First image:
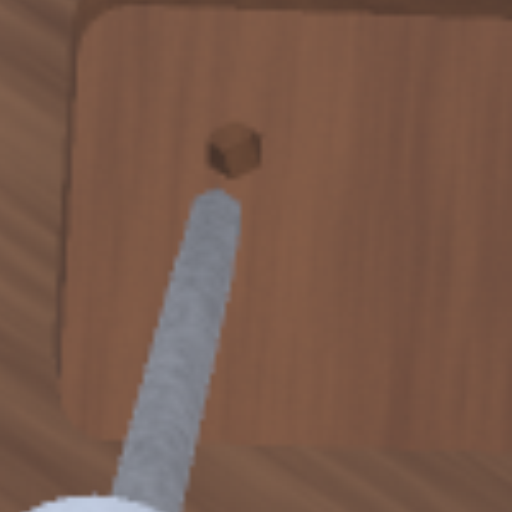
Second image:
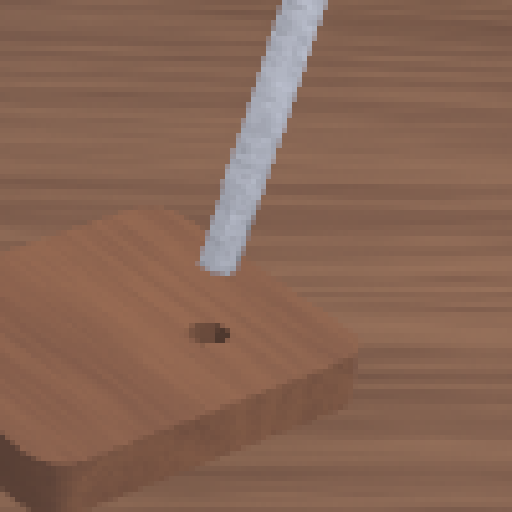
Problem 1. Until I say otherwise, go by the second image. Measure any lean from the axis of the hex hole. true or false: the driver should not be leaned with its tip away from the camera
false

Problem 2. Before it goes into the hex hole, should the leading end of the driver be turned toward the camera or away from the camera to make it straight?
away

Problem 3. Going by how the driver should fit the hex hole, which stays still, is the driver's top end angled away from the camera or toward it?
The top end is angled 10 degrees away from the camera.

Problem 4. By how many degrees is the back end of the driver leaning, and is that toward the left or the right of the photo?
12°, toward the right.

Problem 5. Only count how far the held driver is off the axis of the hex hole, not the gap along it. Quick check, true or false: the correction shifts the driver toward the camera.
True
